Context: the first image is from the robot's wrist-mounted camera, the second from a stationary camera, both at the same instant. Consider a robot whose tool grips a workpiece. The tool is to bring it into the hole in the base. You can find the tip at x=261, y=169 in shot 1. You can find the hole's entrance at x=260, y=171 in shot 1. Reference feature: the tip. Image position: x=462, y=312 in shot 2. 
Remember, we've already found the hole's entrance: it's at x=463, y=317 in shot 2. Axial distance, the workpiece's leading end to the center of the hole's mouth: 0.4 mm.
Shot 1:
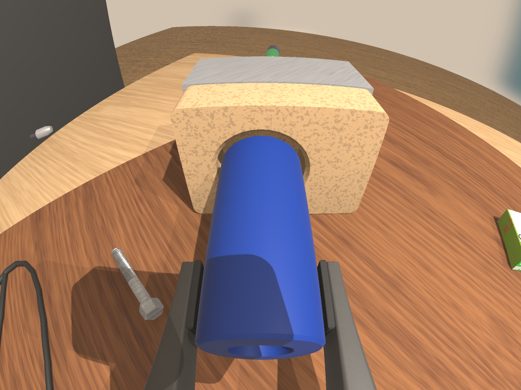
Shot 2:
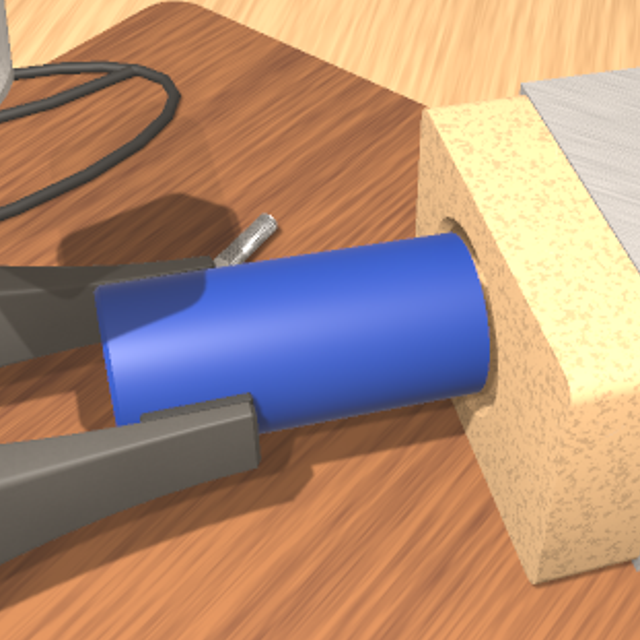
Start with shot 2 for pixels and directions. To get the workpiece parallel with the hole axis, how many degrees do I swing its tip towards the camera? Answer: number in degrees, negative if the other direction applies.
0.5

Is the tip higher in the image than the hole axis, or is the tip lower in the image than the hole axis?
higher

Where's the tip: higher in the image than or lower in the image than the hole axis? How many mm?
1.1 mm higher

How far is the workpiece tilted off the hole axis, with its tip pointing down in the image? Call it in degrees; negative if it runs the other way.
0.8
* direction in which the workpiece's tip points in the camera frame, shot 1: [0.00, -0.71, 0.70]
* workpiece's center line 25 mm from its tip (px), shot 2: x=353, y=331
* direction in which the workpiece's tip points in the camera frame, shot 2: [0.95, -0.17, 0.26]
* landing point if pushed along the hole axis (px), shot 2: x=463, y=312
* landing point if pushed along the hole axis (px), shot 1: x=261, y=168
